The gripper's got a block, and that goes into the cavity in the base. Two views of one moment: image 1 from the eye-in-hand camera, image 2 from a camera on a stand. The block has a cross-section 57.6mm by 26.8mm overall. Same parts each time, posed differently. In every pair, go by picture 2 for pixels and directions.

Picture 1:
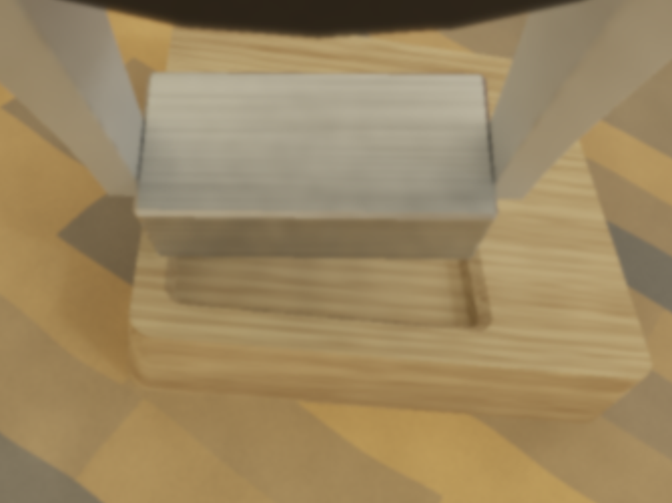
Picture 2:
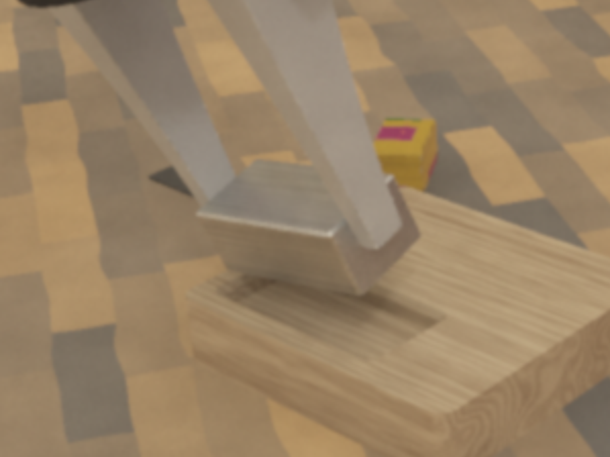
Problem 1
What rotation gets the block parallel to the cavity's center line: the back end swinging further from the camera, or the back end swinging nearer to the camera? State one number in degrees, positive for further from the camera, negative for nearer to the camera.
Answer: 2

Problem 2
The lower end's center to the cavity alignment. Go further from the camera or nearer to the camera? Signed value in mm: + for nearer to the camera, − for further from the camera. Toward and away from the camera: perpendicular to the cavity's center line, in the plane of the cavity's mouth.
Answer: 7.0

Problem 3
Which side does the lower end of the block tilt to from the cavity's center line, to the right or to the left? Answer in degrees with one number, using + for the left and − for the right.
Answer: -20
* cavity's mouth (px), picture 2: (328, 302)
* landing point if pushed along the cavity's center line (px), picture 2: (325, 290)
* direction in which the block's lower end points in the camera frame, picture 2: [0.39, 0.77, 0.50]
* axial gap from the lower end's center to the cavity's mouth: 11.3 mm

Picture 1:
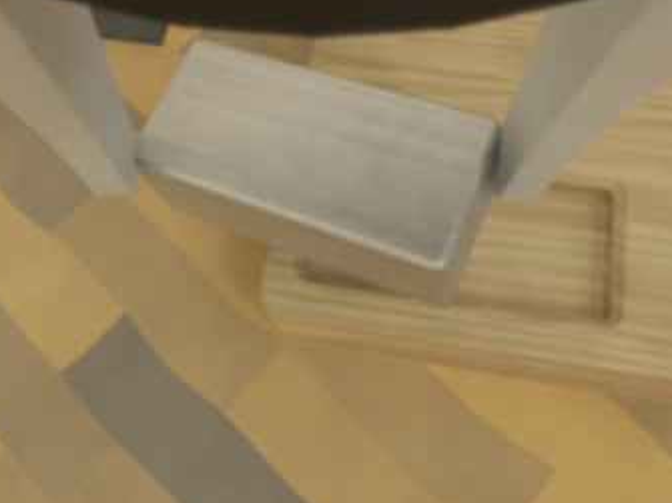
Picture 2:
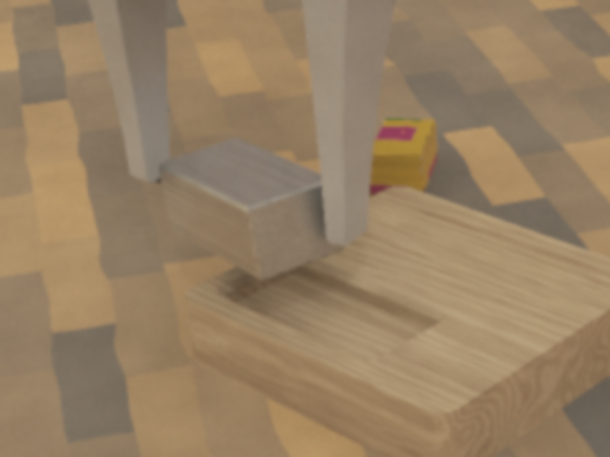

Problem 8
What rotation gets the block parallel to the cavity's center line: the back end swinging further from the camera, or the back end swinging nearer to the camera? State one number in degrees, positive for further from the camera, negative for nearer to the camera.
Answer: -6

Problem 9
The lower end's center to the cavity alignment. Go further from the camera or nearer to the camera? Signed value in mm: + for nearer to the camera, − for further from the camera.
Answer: 18.4

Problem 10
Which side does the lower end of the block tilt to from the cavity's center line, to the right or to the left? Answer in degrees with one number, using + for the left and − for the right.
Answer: -5
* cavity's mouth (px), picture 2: (328, 302)
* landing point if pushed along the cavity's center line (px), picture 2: (259, 277)
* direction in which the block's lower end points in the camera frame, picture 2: [0.15, 0.91, 0.39]
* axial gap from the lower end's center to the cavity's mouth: 12.0 mm

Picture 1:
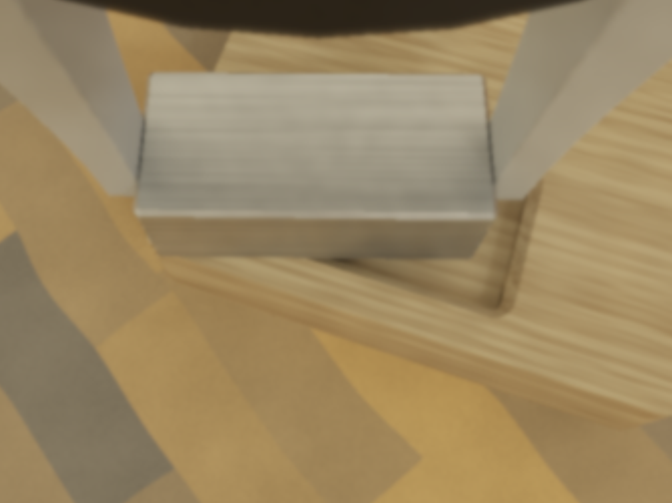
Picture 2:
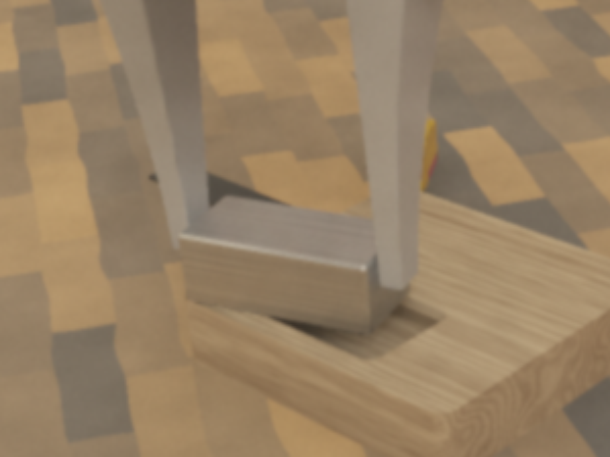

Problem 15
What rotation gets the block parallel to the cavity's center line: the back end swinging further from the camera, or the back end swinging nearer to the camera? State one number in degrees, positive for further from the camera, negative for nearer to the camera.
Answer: 0

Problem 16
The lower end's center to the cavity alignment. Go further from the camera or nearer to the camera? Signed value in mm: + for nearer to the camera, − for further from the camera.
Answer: 4.7

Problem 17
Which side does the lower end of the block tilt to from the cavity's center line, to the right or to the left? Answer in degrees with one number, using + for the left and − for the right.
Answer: 0
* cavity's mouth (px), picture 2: (328, 302)
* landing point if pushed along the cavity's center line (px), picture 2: (298, 297)
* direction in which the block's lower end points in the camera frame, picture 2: [0.06, 0.87, 0.48]
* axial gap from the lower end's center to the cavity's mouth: 0.2 mm

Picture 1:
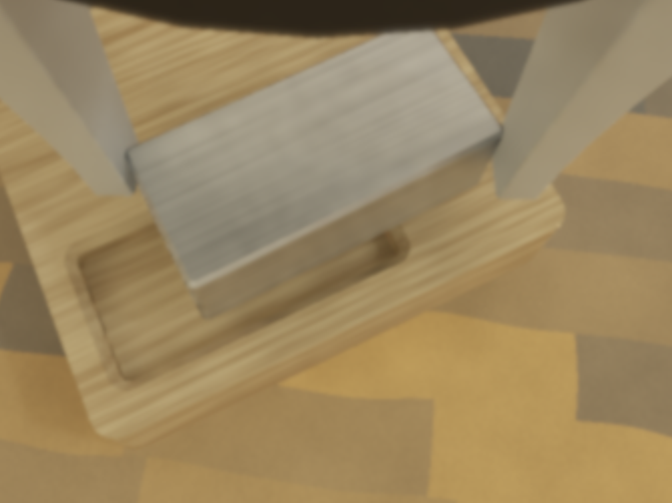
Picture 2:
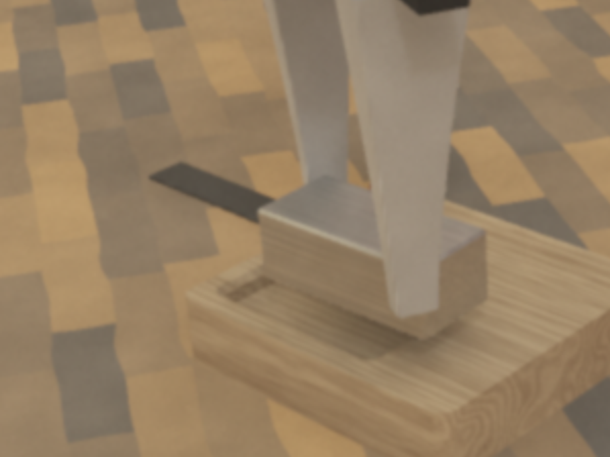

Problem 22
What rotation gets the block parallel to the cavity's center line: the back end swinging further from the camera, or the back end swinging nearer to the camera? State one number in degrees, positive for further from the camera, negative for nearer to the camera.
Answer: 0

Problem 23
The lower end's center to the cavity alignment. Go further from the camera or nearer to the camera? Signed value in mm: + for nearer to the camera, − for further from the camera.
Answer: -11.5

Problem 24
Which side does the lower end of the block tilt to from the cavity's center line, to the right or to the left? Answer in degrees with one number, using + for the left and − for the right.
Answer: 0
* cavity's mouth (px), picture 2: (328, 302)
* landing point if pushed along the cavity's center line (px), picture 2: (376, 320)
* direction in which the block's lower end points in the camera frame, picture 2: [0.06, 0.87, 0.49]
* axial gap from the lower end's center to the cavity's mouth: 9.6 mm

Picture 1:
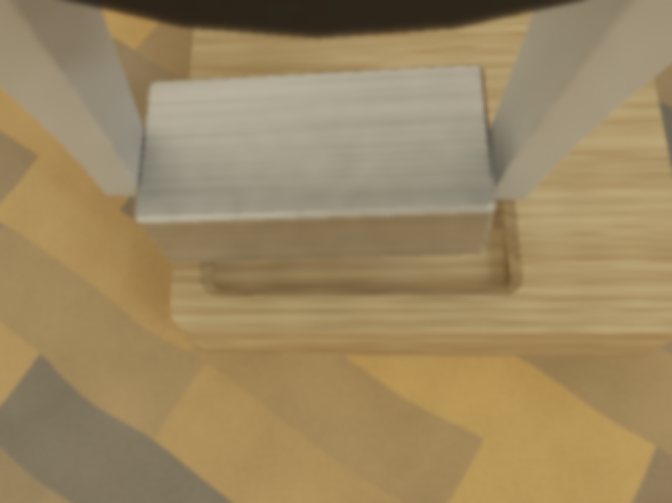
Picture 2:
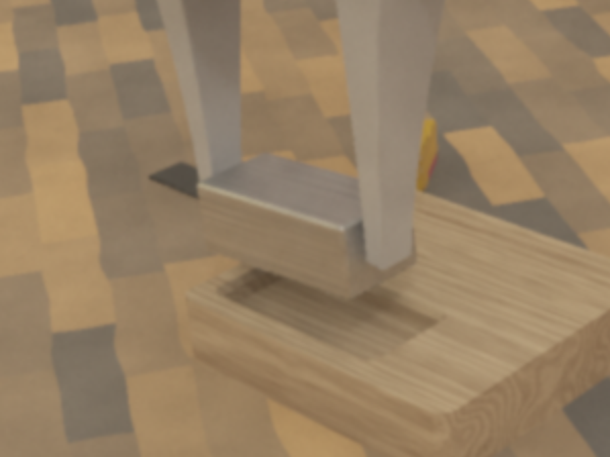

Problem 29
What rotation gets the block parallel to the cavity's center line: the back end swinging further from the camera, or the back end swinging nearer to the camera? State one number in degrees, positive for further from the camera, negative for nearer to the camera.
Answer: -3

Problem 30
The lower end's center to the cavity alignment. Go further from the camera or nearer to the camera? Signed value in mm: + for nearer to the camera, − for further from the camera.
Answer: 5.6

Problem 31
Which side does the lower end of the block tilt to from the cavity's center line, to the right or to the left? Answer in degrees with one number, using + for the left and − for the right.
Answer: -2
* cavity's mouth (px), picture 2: (328, 302)
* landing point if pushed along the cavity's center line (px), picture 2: (313, 294)
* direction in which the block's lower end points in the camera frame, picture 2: [0.10, 0.89, 0.44]
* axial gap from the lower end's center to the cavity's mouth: 11.5 mm

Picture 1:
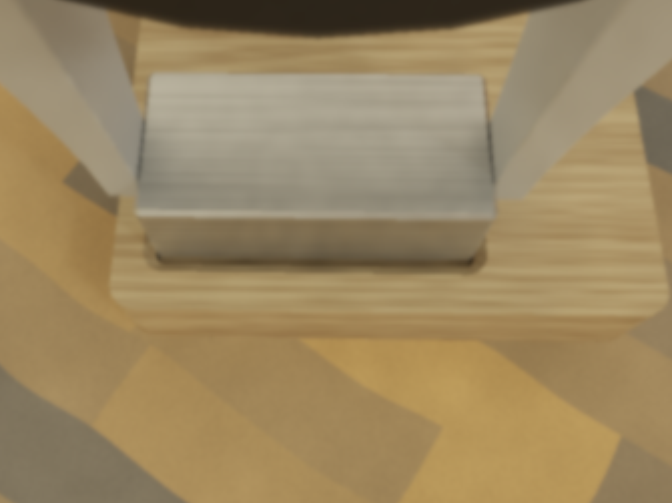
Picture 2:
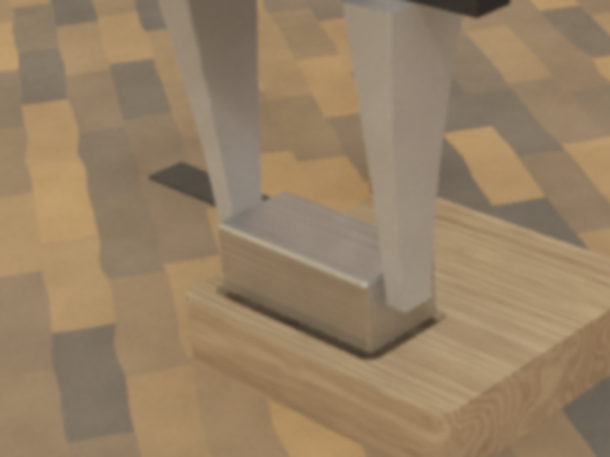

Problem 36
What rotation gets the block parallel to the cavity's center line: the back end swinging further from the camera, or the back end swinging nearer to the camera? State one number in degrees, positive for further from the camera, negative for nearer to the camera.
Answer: 0

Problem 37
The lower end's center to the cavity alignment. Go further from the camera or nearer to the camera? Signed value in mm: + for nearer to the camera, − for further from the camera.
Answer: 0.0

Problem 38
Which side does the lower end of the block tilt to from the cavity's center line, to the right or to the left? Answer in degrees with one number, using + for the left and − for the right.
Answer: 0
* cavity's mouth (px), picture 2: (328, 302)
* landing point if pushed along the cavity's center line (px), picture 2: (328, 302)
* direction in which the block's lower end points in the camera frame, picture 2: [0.06, 0.87, 0.48]
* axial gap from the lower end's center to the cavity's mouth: 0.2 mm
